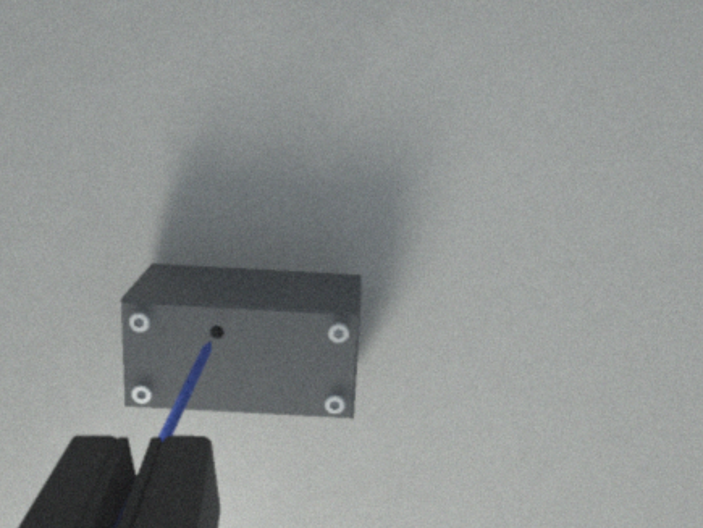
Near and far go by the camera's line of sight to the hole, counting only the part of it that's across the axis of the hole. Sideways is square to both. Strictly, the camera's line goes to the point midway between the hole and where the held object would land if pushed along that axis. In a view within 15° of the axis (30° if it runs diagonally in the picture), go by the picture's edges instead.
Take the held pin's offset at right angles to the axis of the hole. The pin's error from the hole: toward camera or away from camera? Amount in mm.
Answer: Away from camera, 1 mm.
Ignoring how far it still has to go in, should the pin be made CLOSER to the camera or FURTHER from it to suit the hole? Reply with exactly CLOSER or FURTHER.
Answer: CLOSER
